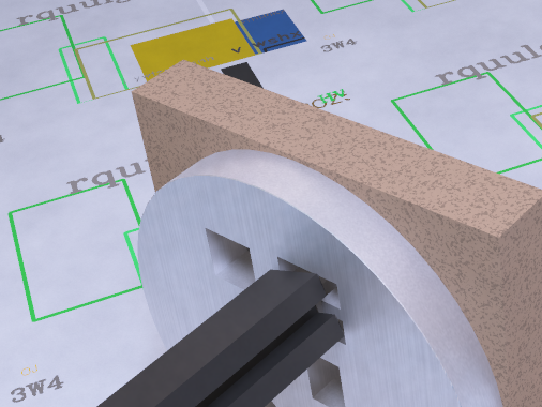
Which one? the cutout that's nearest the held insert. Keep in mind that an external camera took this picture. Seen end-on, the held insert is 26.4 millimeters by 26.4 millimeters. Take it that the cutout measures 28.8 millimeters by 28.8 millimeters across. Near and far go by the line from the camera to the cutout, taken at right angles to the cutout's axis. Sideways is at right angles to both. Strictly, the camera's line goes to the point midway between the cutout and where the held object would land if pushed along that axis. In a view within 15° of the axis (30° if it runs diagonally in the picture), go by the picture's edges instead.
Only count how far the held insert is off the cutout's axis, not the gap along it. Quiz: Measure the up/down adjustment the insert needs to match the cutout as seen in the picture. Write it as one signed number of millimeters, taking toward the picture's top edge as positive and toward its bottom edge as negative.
-0.7 mm

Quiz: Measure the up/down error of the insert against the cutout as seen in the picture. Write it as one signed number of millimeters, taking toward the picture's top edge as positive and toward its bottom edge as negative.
+0.7 mm

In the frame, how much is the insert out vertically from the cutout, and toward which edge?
0.7 mm, toward the top edge

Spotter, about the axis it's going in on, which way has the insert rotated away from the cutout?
Counterclockwise

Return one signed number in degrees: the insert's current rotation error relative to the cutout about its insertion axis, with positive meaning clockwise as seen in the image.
-21
